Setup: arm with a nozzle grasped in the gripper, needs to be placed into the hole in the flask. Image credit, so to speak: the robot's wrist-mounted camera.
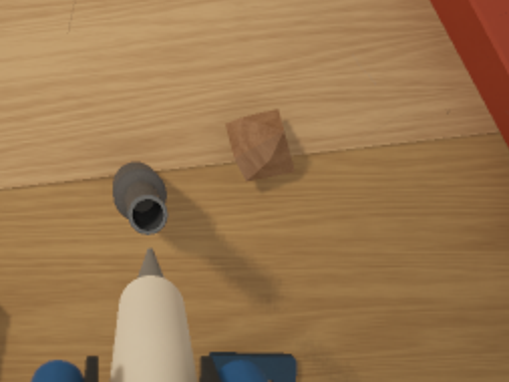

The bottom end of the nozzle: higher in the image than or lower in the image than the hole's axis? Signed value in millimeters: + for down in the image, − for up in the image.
+7.0

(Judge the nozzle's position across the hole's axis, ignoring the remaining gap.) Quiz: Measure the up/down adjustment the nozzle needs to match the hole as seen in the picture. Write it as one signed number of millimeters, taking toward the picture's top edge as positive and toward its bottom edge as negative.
+7.0 mm

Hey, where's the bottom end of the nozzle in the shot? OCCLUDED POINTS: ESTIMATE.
(150, 251)

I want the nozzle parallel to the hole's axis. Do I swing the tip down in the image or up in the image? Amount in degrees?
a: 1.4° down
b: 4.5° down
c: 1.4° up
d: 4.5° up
b

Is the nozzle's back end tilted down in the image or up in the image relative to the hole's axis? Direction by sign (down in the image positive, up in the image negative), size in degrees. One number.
+4.5

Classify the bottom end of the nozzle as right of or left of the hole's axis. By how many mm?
0.8 mm left

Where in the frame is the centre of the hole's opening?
(147, 214)

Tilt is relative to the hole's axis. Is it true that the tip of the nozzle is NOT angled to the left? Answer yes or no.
yes

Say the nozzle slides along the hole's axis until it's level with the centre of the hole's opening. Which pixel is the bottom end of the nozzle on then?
(145, 236)

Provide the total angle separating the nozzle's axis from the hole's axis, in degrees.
5.9
